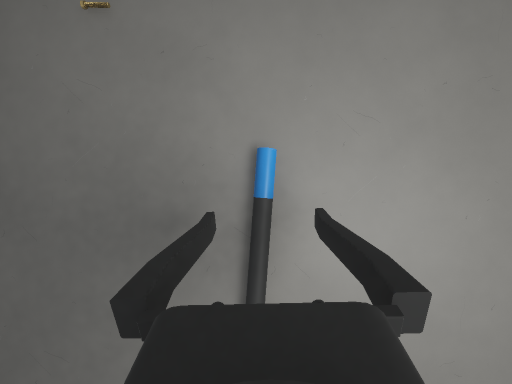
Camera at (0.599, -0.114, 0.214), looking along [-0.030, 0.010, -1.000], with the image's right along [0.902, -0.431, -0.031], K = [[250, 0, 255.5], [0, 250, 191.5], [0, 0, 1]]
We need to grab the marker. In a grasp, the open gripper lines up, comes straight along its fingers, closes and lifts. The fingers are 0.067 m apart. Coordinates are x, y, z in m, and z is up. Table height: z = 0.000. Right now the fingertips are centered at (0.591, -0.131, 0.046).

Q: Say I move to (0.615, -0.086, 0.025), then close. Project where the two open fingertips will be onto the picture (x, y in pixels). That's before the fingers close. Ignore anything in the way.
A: (222, 151) and (311, 147)

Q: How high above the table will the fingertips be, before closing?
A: 0.025 m

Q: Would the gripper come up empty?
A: Yes.
